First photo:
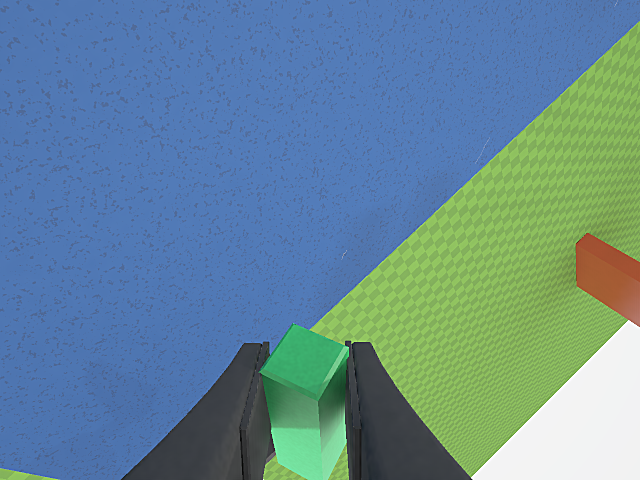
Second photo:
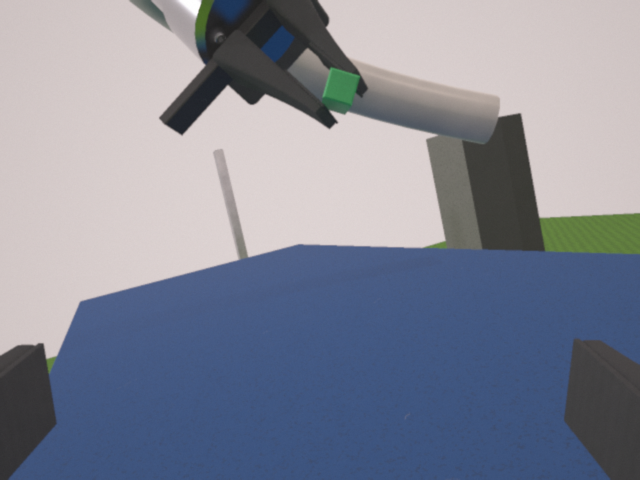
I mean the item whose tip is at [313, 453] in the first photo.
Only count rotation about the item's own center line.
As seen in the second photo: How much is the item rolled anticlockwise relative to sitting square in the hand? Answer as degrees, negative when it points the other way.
28

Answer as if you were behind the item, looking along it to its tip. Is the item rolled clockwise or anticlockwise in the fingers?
clockwise

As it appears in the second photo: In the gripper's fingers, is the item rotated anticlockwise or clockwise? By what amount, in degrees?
anticlockwise, 28 degrees
